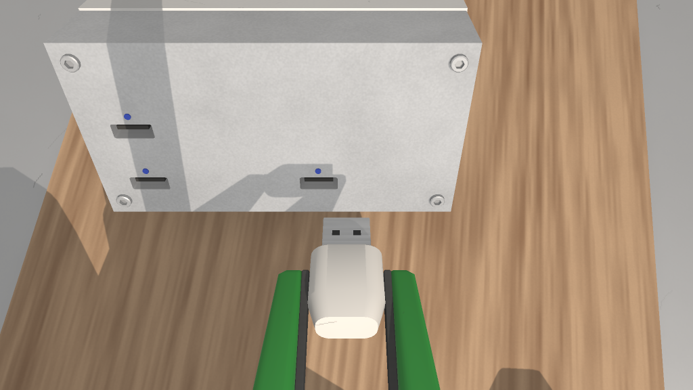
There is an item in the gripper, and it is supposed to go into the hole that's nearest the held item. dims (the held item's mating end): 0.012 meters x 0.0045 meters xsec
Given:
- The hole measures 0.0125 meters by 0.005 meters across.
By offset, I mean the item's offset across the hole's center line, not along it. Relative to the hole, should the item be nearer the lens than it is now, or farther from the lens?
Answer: Farther

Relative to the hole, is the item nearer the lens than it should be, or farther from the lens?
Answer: Nearer

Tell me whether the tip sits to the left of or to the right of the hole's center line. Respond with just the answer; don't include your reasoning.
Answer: Right

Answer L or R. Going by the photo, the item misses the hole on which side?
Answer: R

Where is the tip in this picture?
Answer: (346, 223)

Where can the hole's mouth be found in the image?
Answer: (318, 183)

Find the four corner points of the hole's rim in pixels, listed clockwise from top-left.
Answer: (299, 177), (337, 177), (337, 189), (300, 189)

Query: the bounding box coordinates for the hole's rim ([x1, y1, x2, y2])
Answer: [299, 177, 337, 189]

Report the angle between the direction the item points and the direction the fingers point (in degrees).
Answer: 12°

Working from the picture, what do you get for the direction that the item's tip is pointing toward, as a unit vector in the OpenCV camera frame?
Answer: [0.00, -0.65, 0.76]

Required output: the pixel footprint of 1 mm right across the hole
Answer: 3.0

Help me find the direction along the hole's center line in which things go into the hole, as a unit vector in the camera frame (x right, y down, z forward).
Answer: [0.00, -0.65, 0.76]

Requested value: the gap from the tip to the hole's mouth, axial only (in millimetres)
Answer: 33.6 mm

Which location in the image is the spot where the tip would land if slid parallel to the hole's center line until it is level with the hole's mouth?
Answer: (346, 148)

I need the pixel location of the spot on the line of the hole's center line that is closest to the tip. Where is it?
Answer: (313, 259)
